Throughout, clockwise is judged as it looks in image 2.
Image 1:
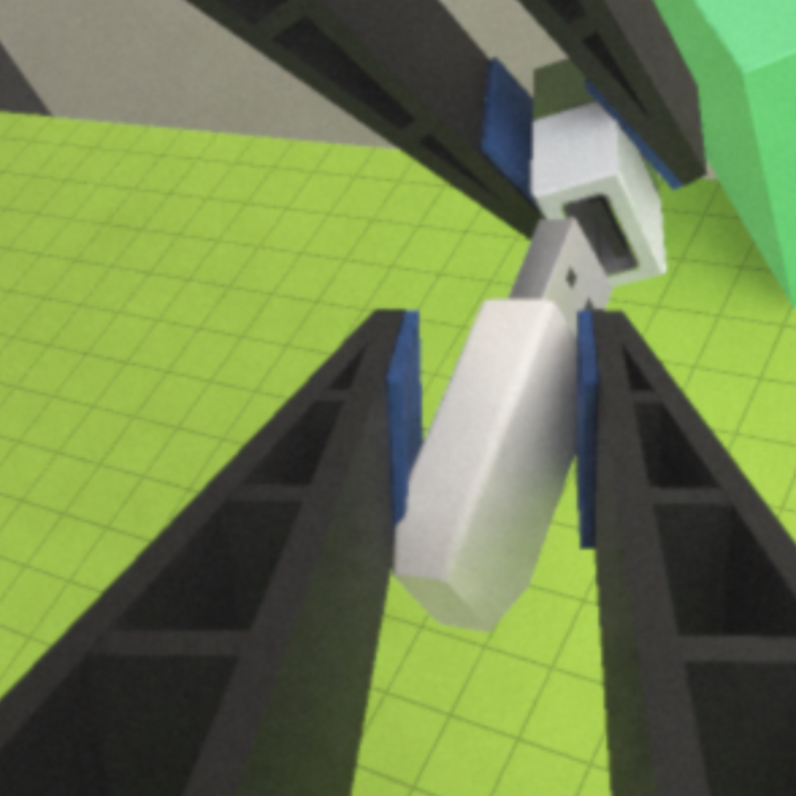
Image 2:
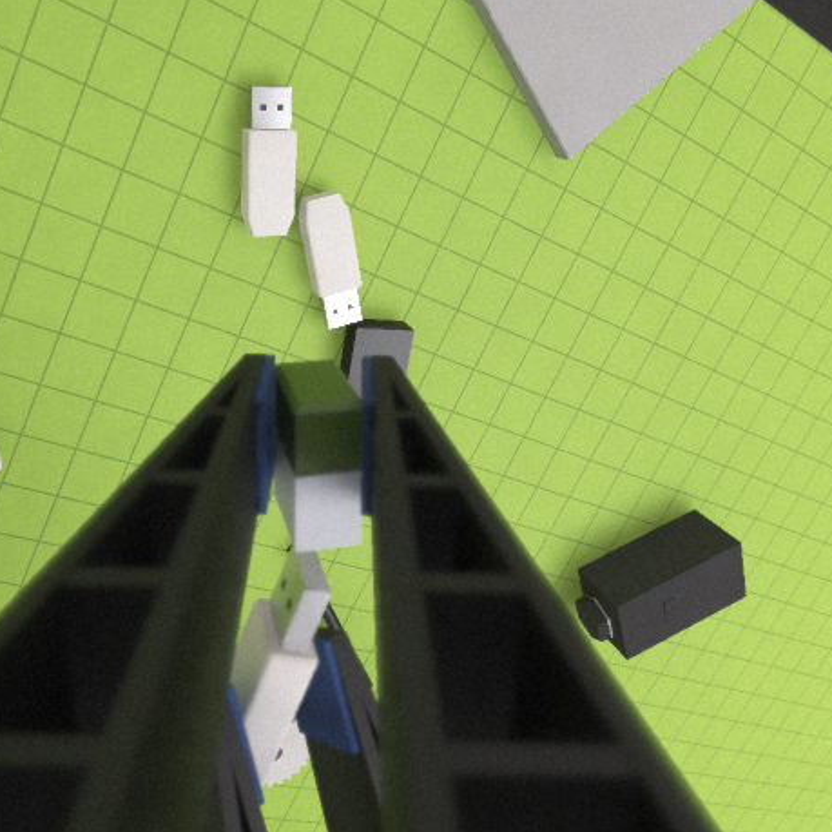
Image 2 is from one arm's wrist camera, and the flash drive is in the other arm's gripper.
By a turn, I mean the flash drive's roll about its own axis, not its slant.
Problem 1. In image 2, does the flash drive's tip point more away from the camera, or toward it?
Toward
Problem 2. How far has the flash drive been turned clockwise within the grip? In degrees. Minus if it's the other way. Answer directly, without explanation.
24
